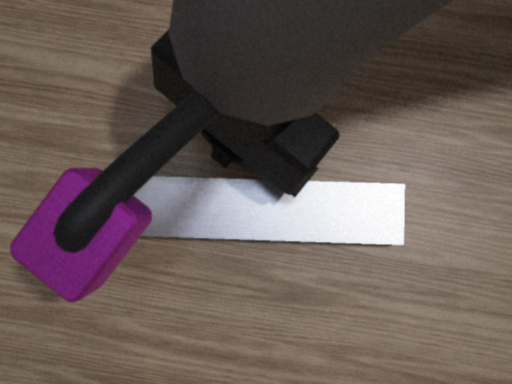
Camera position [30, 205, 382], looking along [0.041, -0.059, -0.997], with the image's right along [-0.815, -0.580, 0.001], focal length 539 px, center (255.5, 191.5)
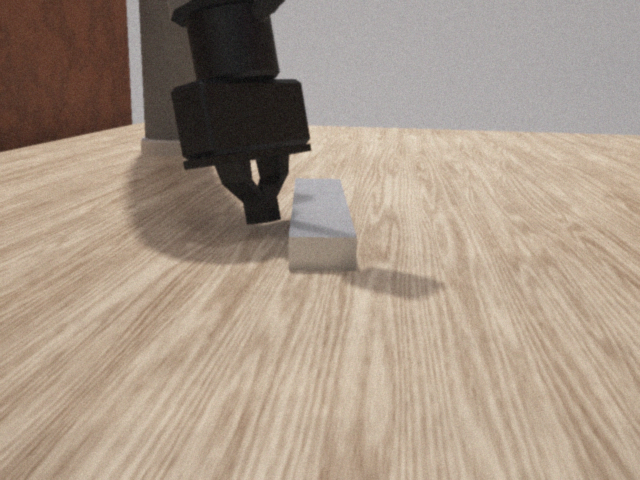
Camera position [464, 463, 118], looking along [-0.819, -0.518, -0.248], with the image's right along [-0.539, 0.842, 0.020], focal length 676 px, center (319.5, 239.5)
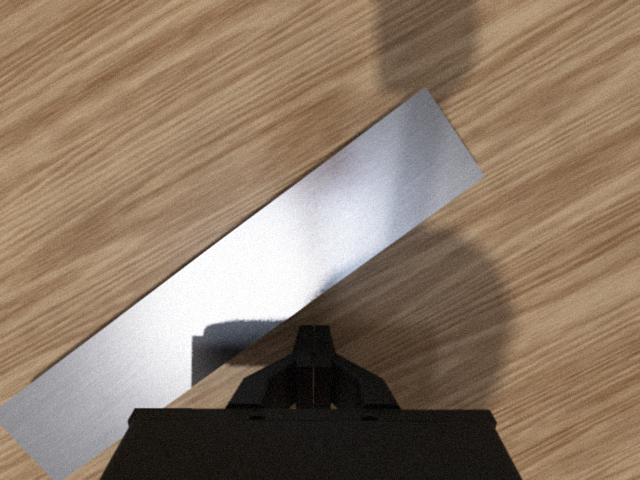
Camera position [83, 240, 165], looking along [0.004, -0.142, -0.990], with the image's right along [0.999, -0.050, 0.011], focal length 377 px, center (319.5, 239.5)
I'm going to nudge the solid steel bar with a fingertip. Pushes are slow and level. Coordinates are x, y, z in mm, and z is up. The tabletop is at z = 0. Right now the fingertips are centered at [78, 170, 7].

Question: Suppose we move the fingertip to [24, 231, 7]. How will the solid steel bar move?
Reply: It slides, and turns counterclockwise by about 30° (seen from above).

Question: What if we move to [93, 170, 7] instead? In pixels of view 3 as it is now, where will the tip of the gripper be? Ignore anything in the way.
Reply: [347, 345]

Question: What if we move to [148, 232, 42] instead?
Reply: [516, 201]
